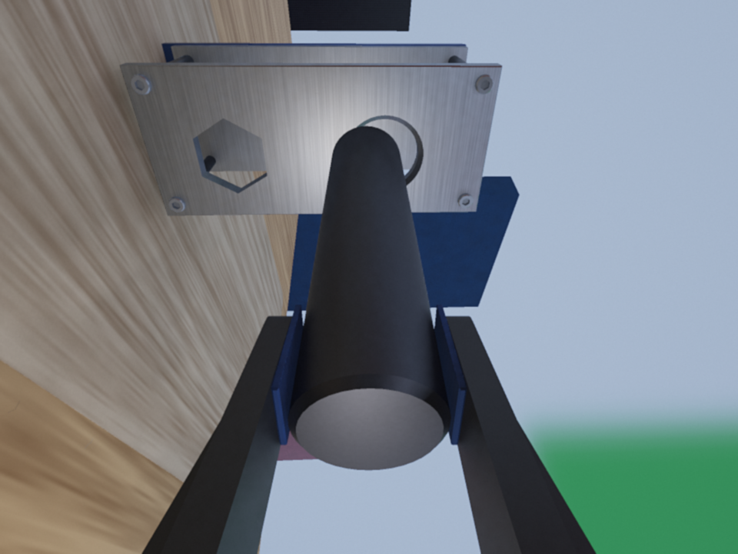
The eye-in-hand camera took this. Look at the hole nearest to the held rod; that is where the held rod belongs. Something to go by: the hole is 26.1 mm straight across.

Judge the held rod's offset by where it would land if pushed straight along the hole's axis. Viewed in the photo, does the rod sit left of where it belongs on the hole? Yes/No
Yes
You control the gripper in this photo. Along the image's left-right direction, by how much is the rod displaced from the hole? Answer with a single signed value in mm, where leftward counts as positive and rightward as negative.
+6.7 mm
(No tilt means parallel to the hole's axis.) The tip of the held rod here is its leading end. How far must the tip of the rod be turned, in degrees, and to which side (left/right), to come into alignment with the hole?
2 degrees, left
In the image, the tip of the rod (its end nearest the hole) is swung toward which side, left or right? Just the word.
right
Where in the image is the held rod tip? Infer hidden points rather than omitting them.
[366, 159]
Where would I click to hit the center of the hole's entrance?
[383, 156]
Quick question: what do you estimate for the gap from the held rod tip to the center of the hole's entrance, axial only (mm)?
0.7 mm
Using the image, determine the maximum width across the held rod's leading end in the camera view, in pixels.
61 px
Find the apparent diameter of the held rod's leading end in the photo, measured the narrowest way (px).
59 px
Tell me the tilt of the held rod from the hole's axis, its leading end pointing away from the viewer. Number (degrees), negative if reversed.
-1
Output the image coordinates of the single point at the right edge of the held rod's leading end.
[396, 154]
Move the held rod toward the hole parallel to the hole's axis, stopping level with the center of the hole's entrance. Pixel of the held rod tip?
[366, 159]
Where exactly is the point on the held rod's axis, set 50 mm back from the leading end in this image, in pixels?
[367, 229]
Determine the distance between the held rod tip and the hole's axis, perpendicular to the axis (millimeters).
6.7 mm
